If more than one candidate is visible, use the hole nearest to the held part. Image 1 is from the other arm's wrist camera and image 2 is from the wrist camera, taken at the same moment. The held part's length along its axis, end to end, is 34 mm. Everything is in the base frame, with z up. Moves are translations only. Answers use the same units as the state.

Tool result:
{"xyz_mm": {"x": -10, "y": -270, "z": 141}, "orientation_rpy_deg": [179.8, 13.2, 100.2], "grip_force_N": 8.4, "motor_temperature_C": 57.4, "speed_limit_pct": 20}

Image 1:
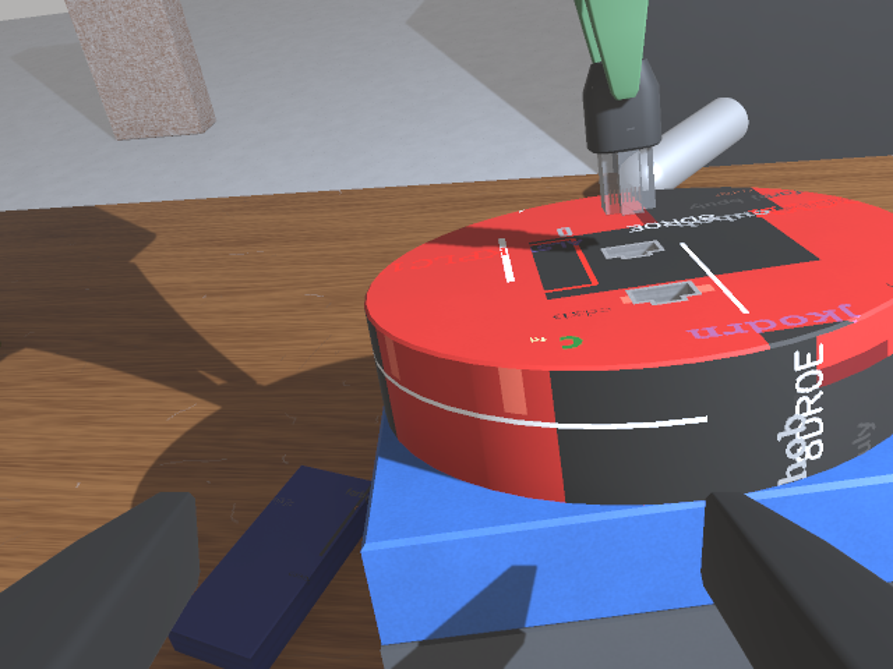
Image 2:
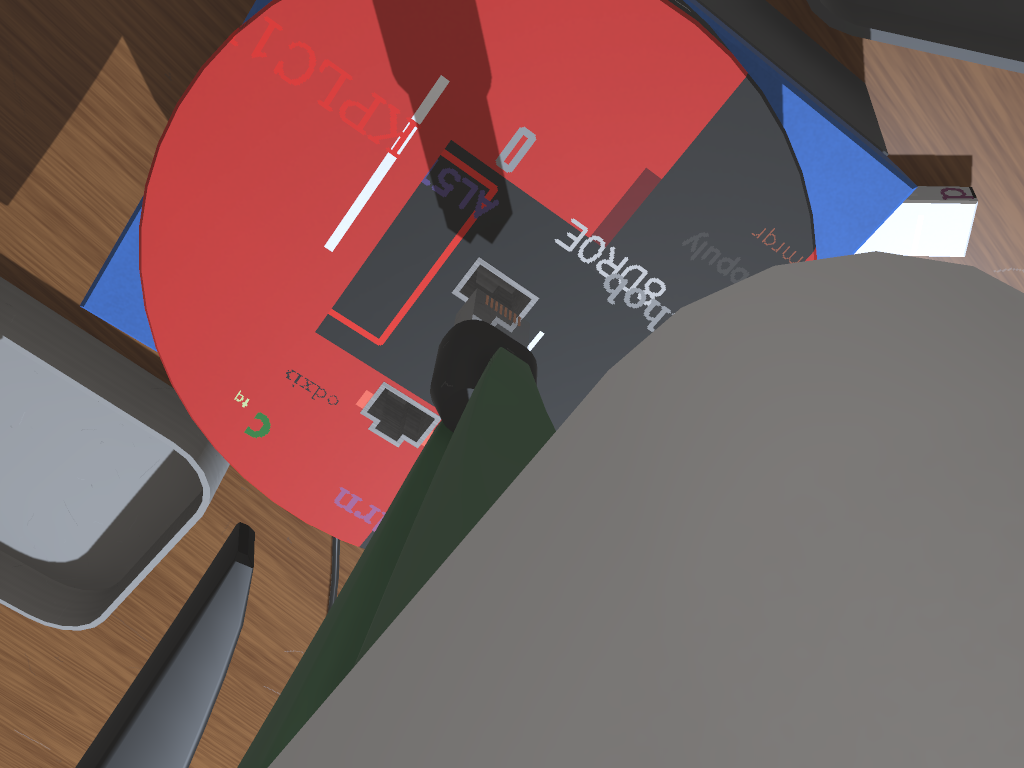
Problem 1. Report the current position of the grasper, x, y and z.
{"x": -10, "y": -270, "z": 141}
